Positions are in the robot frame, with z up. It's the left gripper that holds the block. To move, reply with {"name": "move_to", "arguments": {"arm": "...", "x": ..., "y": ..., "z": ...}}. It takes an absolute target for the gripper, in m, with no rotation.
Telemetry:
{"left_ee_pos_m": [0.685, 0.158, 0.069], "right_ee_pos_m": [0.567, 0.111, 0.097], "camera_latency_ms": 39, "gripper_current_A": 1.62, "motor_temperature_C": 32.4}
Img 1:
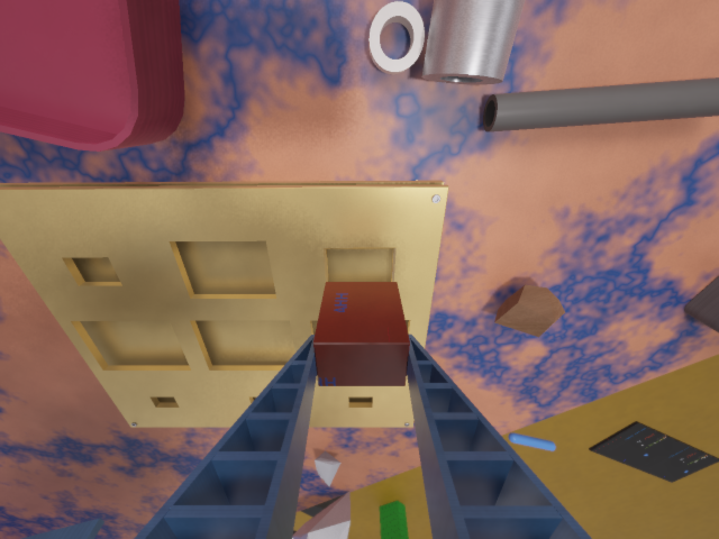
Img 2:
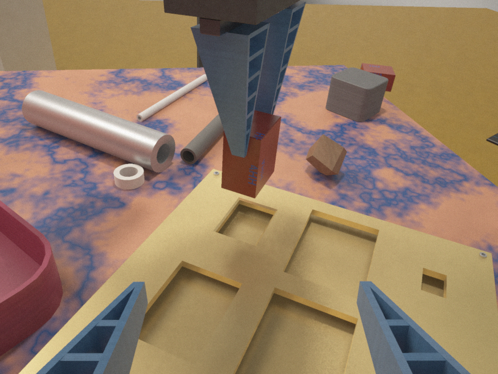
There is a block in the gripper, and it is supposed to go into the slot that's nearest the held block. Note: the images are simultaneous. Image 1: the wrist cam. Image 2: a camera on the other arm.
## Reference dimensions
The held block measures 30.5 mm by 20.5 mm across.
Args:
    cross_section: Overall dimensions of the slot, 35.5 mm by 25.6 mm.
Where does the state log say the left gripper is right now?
[0.685, 0.158, 0.069]
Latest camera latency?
39 ms
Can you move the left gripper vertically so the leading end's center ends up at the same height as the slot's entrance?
{"name": "move_to", "arguments": {"arm": "left", "x": 0.685, "y": 0.158, "z": 0.040}}
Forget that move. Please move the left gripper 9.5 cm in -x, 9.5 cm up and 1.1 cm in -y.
{"name": "move_to", "arguments": {"arm": "left", "x": 0.590, "y": 0.147, "z": 0.164}}
